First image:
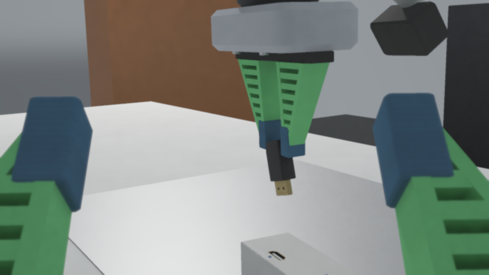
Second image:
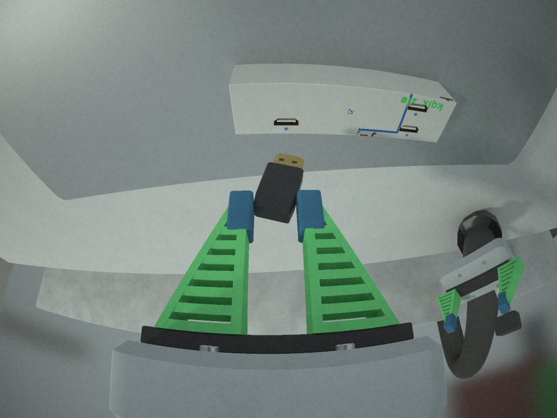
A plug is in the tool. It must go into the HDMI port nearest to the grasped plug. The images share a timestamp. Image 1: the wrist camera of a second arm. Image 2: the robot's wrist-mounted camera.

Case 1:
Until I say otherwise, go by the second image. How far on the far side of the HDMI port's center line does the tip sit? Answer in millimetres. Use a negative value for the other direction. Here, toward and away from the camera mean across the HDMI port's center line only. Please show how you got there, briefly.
The second image: tip at (289, 158), HDMI port at (286, 121)
The first image: tip at (285, 195), HDMI port at (277, 255)
Let g be the gap along the axis, d the offset away from the second image's camera, and s the offset to the right in the second image
s ≈ 0.7 mm
In the second image it looks 17.4 mm out along the axis: 0.59 g + 0.8 d = 17.4
In the first image it looks 35.1 mm out along the axis: 0.92 g - 0.21 d - 0.32 s = 35.1
Solving: g = 37.1 mm, d = -5.6 mm
Final answer: -5.6

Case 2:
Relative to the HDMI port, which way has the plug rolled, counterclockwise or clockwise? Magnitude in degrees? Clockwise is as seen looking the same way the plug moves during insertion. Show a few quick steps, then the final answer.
Across its tip, its midline runs from (275, 155) to (304, 160)
Matched to the HDMI port, that would run from (275, 155) to (304, 160)
So it's rolled about 0°
Final answer: 0°

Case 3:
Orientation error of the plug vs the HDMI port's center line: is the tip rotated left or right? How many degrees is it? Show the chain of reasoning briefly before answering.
Tip at (289, 158)
30 mm back along its center line: (273, 208)
If it were straight, that would be at (293, 210)
The difference has a component of 19.8 px left
At about 2.46 px/mm, that's 19.8 / 2.46 = 8.0 mm
Its rear end leans asin(8.0 / 30) = 15° that way, so its tip points right
Final answer: right, 15°

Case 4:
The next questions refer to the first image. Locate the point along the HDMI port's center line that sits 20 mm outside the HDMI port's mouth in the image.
(277, 223)

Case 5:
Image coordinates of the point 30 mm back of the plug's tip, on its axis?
(277, 145)

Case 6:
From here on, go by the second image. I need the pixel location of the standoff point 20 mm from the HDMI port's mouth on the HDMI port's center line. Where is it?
(287, 143)

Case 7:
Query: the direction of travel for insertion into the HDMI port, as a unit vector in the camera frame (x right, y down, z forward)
[-0.01, -0.83, 0.56]

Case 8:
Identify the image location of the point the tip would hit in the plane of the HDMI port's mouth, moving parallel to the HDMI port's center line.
(287, 114)

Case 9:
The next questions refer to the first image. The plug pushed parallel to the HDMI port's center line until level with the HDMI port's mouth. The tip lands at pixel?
(285, 253)
